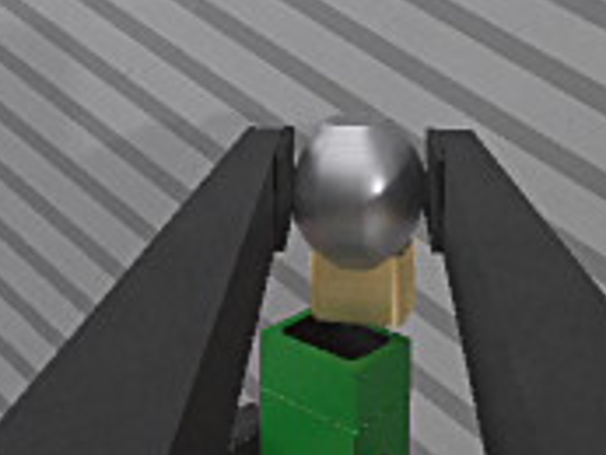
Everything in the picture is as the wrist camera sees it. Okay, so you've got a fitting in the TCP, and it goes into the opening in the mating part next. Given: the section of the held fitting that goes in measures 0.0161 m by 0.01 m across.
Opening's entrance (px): [335, 334]
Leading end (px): [364, 312]
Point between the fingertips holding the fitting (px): [359, 169]
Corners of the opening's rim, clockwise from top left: [275, 331], [318, 309], [396, 338], [353, 363]
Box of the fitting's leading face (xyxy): [311, 296, 415, 329]
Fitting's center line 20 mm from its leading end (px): [359, 198]
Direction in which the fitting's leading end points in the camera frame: [0.04, 0.98, 0.18]
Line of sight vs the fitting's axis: 65.9°
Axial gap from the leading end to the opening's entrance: 3.1 mm
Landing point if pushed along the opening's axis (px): [364, 329]
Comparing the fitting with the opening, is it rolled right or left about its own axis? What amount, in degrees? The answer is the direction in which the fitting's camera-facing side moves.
Right, 21.0°
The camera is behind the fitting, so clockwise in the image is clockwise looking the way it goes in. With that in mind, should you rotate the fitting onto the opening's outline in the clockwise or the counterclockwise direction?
Rotate it in the clockwise direction.
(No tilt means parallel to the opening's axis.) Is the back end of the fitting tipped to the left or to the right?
left
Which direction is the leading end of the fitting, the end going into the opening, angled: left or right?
right
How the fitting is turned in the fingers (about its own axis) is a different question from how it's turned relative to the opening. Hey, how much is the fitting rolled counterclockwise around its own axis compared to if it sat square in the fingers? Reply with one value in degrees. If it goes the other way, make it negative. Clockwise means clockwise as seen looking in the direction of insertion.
-18.0
